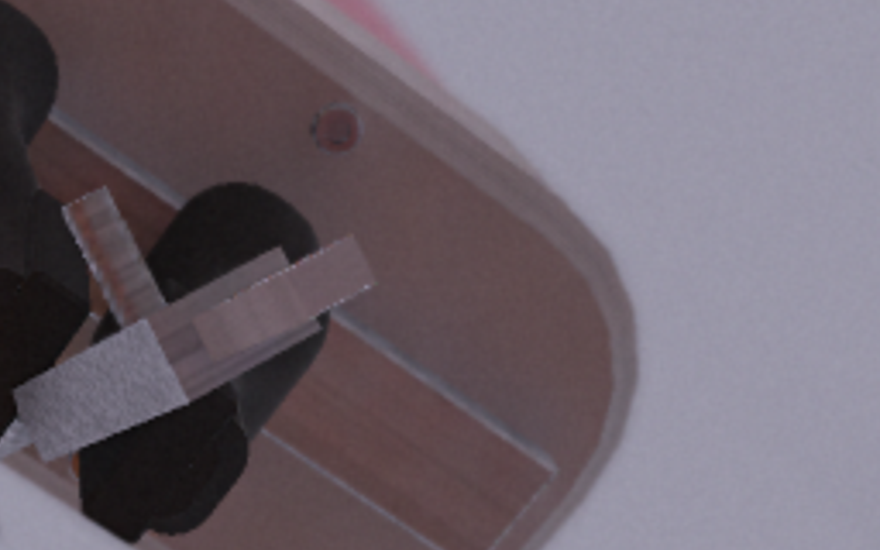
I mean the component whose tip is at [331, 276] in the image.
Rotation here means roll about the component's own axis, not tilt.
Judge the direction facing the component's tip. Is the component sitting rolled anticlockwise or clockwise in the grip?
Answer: Clockwise
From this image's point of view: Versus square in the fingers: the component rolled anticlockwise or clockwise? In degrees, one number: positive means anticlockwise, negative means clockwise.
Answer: -30
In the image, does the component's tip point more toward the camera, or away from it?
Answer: Toward
